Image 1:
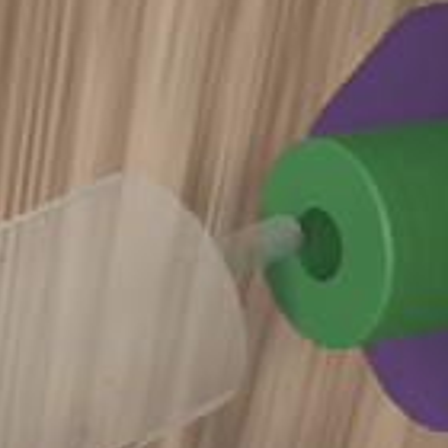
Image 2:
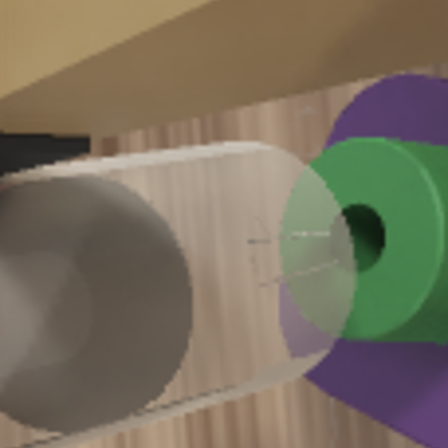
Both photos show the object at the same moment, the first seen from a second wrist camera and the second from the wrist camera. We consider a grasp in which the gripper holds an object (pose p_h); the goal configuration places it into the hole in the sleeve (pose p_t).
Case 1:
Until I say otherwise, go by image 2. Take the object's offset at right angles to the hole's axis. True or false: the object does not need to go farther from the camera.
True
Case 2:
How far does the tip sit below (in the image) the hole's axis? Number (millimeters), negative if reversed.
+1
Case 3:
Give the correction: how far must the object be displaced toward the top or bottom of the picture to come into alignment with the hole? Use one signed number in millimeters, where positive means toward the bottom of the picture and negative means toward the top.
-1 mm
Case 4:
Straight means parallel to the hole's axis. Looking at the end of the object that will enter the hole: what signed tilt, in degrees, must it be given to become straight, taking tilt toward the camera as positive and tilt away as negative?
10°
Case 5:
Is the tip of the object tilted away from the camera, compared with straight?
Yes
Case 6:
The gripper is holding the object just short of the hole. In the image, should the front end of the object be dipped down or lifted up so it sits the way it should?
down
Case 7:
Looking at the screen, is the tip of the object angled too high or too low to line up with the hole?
Too high
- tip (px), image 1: [290, 231]
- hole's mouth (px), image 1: [318, 244]
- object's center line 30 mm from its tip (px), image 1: [35, 351]
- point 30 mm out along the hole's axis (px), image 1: [38, 295]
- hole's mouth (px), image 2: [356, 238]
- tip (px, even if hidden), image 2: [324, 248]
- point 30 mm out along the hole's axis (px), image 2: [149, 222]
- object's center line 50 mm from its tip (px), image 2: [30, 310]
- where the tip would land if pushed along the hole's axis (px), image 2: [327, 249]
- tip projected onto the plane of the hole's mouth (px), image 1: [294, 230]
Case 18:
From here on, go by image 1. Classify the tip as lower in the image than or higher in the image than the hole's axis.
higher
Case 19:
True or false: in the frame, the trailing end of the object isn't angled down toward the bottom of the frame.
False
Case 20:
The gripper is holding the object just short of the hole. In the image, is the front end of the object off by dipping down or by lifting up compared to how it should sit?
up
